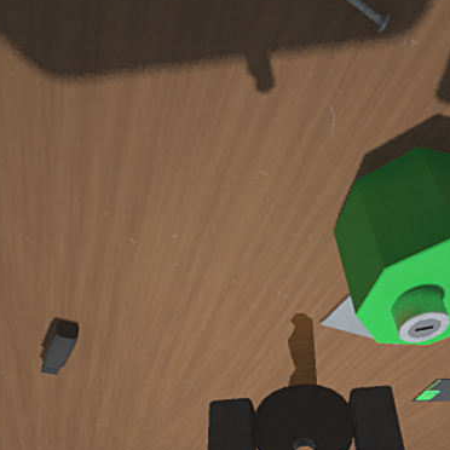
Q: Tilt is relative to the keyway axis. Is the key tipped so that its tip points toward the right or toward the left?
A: Its tip points toward the right.
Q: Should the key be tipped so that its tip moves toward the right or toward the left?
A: Its tip should move toward the left.
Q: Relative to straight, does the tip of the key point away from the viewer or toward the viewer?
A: away
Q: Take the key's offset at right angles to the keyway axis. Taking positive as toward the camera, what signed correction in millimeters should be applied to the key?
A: -51.6 mm
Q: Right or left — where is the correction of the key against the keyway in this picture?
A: Right
